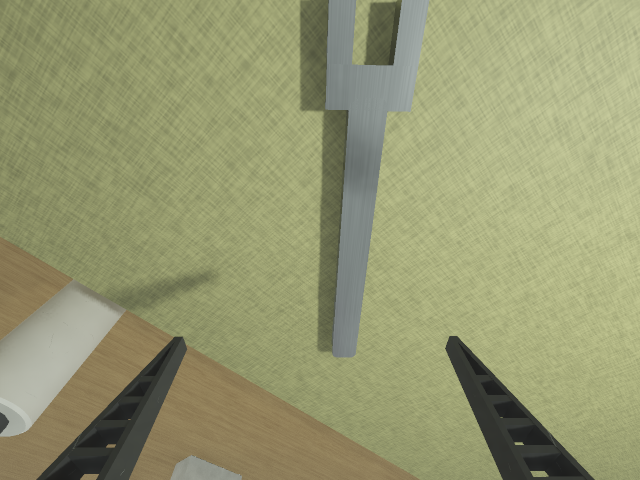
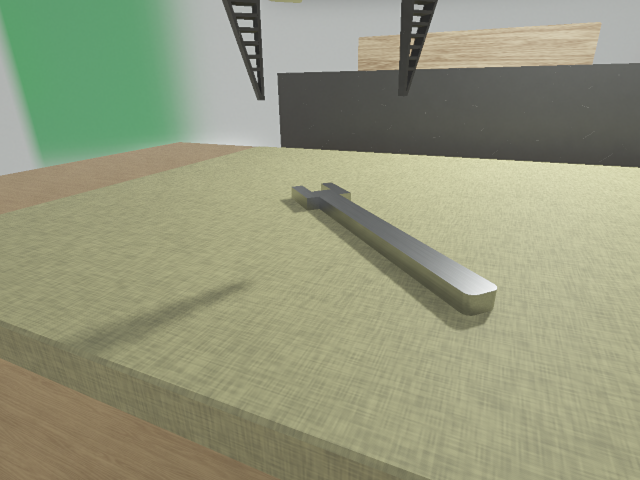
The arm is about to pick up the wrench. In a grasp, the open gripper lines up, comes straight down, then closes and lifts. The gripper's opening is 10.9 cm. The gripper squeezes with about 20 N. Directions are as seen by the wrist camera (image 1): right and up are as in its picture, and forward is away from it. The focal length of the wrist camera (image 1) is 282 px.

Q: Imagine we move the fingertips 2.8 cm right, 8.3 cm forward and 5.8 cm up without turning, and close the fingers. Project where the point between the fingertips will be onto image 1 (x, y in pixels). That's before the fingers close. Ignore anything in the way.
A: (357, 218)

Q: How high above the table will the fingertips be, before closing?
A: 0.8 cm

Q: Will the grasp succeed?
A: Yes.
